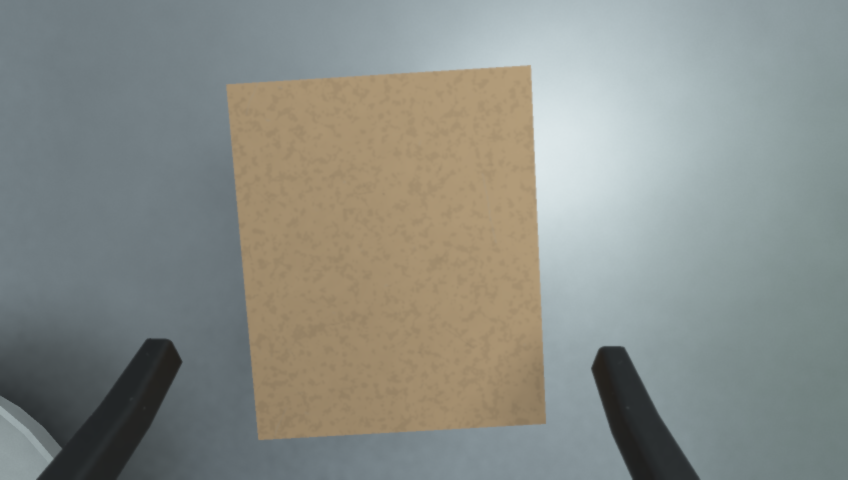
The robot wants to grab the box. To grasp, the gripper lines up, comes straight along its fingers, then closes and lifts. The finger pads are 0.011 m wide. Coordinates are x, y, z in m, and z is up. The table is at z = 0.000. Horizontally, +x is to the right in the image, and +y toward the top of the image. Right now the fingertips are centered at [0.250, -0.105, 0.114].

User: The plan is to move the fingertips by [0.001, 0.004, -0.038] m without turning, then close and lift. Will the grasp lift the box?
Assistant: Yes
